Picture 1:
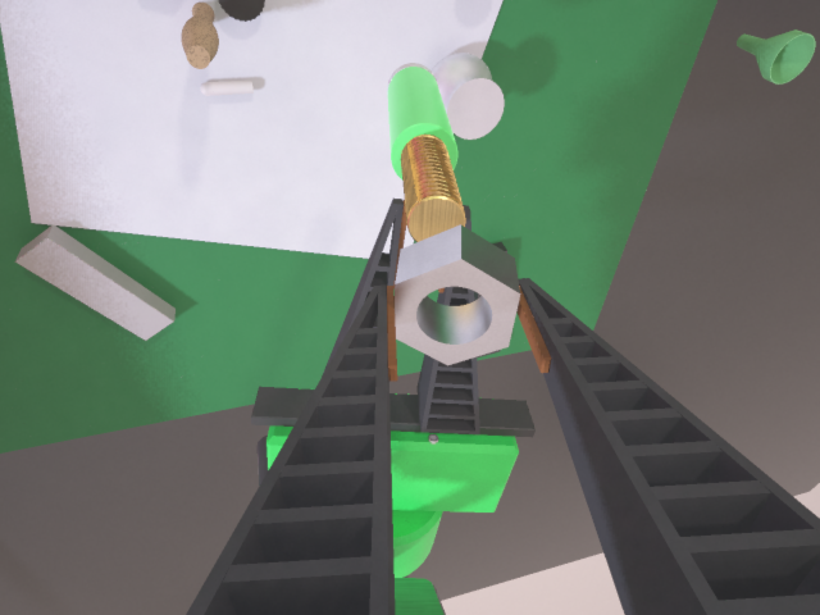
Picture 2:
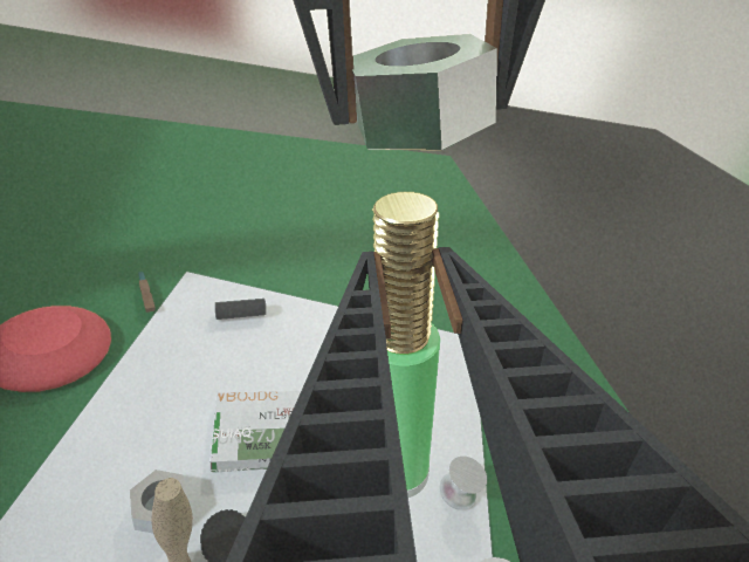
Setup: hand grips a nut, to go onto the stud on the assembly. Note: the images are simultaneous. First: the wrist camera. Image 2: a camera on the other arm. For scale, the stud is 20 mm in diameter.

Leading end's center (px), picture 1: (454, 279)
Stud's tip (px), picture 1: (436, 223)
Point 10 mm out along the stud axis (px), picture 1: (439, 240)
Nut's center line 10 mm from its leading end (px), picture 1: (454, 300)
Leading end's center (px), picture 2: (422, 124)
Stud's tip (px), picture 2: (405, 206)
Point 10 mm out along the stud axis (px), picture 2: (406, 174)
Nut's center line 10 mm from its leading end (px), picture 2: (419, 84)
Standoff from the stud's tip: 25.5 mm
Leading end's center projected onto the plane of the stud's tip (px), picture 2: (419, 211)
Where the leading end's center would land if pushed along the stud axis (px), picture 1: (445, 234)

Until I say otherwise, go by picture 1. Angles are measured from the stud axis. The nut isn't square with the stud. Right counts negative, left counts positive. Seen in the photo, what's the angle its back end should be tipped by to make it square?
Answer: -7°

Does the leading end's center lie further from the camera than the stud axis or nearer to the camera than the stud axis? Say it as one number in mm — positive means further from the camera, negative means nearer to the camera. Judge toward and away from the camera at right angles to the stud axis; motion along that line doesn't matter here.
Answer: +4.5

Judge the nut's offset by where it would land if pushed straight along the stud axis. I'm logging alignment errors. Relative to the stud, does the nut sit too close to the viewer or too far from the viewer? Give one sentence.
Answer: It sits too far from the viewer.
